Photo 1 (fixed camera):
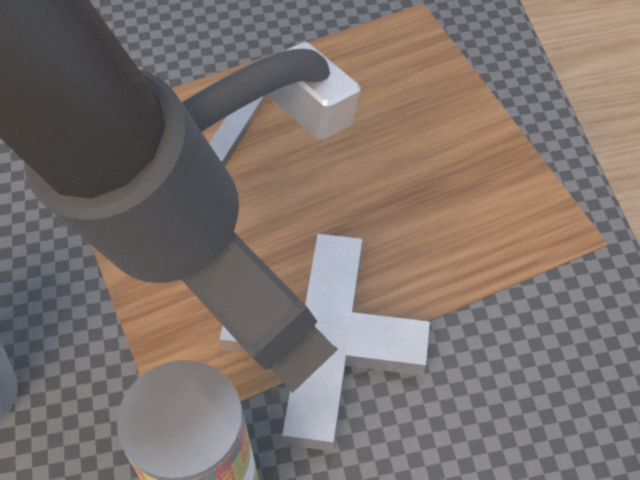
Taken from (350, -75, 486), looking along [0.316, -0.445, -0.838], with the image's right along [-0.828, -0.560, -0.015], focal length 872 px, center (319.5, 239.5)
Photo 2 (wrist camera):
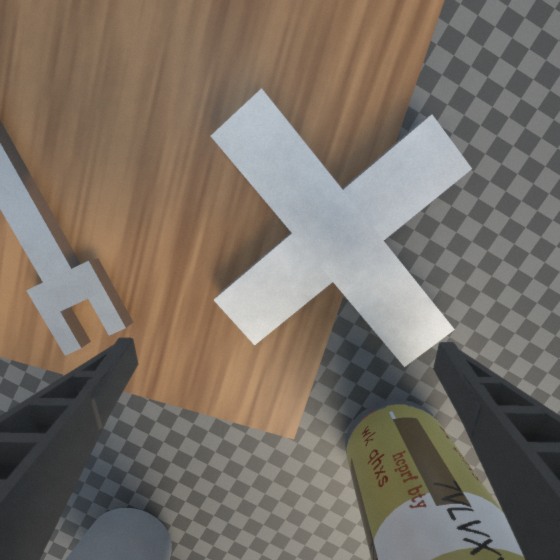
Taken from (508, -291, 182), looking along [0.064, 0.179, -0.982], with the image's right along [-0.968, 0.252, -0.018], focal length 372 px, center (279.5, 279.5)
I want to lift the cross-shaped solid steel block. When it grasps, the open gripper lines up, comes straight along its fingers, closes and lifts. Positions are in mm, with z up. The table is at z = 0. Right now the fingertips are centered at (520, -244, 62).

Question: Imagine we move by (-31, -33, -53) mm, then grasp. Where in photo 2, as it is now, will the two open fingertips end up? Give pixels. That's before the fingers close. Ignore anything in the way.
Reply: (222, 227) and (444, 229)

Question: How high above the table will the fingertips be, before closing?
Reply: 9 mm

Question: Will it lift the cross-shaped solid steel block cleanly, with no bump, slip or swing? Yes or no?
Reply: Yes

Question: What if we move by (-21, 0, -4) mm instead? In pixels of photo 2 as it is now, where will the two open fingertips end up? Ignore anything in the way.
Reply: (198, 332) and (491, 336)

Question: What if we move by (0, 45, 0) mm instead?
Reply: (176, 464) and (457, 469)

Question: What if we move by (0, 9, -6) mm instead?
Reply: (151, 368) and (433, 372)

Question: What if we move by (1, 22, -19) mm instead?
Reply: (169, 383) and (422, 387)

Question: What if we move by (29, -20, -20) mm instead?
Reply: (70, 302) and (330, 305)

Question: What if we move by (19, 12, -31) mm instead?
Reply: (131, 359) and (367, 362)

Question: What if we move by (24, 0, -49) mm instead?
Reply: (129, 324) and (343, 327)
